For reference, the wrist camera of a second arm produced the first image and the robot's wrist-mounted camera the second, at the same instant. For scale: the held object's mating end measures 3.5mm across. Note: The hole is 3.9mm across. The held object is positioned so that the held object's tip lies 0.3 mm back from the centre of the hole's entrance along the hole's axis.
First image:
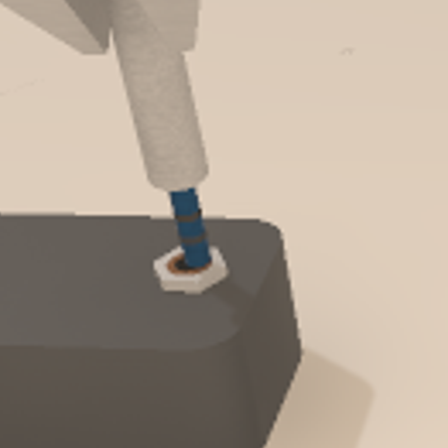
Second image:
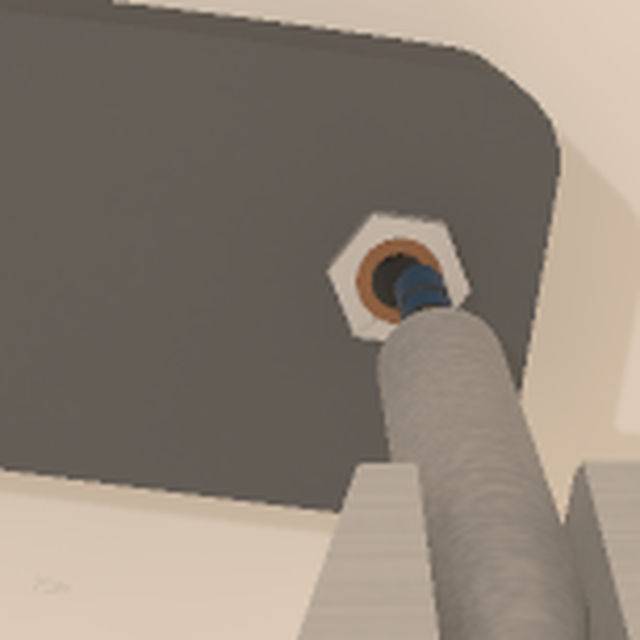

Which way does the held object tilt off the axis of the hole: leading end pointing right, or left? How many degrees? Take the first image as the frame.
Right, 1 degree
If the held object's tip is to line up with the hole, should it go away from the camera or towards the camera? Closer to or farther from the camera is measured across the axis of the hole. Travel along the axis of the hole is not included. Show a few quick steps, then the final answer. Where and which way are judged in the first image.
The first image: leading end at (199, 262), hole at (189, 263)
The second image: leading end at (420, 286), hole at (399, 281)
Let g be the gap along the axis, d the offset away from the first image's camera, and s the offset to the right in the first image
s ≈ 1.3 mm
In the first image it looks -0.1 mm out along the axis: 0.87 g + 0.5 d = -0.1
In the second image it looks 0.7 mm out along the axis: 0.25 g - 0.97 d + 0.07 s = 0.7
Solving: g = 0.2 mm, d = -0.6 mm
=> Away
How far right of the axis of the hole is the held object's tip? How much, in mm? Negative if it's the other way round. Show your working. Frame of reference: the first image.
Leading end at (199, 262), hole at (189, 263)
Gap along the axis ≈ 0.3 mm
Pushed straight in, it lands at (199, 264)
Its miss has a component of 9.8 px right
Scale that way ≈ 7.76 px/mm
Offset = 9.8 / 7.76 = 1.3 mm
=> 1.3
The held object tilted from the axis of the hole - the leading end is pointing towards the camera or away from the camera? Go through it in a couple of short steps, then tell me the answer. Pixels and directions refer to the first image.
If it were straight, the held object would be seen about 60° from end-on
It's seen about 54° from end-on
Its back end leans 60 - 54 = 6° towards the camera, so its leading end points away from the camera
=> Away
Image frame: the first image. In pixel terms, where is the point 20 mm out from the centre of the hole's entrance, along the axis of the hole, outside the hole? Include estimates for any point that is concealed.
(160, 125)
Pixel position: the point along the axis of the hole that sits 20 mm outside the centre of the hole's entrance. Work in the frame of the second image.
(426, 365)
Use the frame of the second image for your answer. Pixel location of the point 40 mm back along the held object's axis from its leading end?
(496, 588)
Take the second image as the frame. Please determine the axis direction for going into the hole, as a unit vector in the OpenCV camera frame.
[-0.01, -0.30, 0.96]
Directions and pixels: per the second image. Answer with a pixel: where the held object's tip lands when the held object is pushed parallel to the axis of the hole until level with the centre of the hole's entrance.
(419, 285)
